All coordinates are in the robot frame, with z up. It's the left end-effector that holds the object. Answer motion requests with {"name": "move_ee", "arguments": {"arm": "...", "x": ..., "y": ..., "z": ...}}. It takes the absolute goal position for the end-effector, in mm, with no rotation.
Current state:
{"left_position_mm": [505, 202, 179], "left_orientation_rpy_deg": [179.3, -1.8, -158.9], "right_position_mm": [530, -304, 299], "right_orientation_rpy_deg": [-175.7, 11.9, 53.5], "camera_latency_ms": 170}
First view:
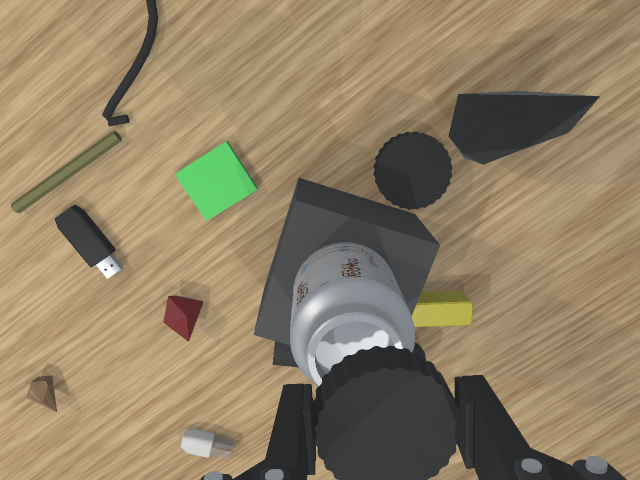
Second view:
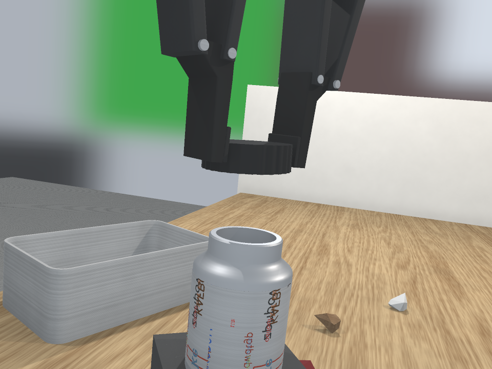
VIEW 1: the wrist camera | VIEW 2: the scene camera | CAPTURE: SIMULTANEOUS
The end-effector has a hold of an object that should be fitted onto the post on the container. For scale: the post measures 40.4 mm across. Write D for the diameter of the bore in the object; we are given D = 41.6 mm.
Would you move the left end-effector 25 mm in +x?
{"name": "move_ee", "arguments": {"arm": "left", "x": 530, "y": 202, "z": 179}}
